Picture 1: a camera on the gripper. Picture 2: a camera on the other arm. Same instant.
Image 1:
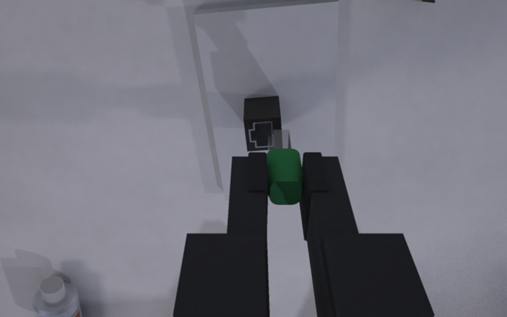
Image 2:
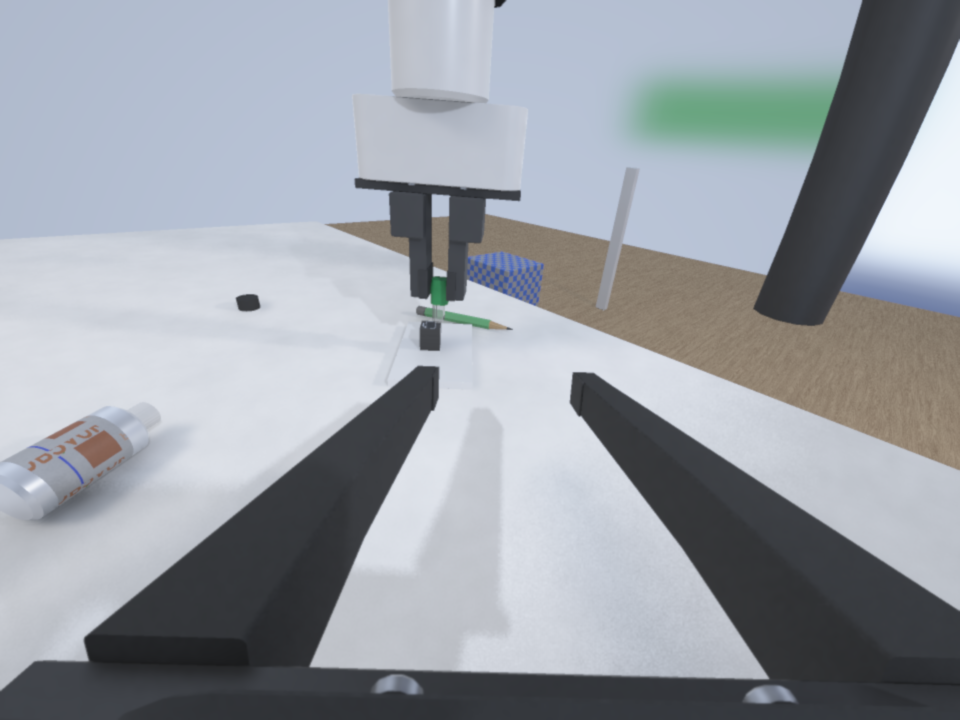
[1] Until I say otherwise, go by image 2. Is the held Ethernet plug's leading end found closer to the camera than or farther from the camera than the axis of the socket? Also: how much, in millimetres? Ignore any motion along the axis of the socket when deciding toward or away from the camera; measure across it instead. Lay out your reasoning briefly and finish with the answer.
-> Image 2: tip at (439, 320), socket at (430, 324)
Image 1: tip at (280, 140), socket at (263, 134)
Let g be the gap along the axis, d the offset away from image 2's camera, and s the offset to the right in image 2
s ≈ 7.3 mm
In image 2 it looks 3.9 mm out along the axis: 0.92 g + 0.4 d - 0.01 s = 3.9
In image 1 it looks 2.8 mm out along the axis: 0.55 g - 0.83 d - 0.1 s = 2.8
Solving: g = 4.8 mm, d = -1.1 mm
Final answer: 1.1 mm closer
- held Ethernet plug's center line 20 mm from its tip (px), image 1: (283, 168)
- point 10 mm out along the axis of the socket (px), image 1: (264, 147)
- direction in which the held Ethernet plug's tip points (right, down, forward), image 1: [0.00, -0.59, 0.80]
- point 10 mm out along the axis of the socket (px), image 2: (430, 313)
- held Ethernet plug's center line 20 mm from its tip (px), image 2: (439, 296)
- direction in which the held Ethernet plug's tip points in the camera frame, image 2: [-0.07, 0.87, 0.48]
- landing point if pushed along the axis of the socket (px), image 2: (439, 325)
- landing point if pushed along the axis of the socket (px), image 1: (280, 134)
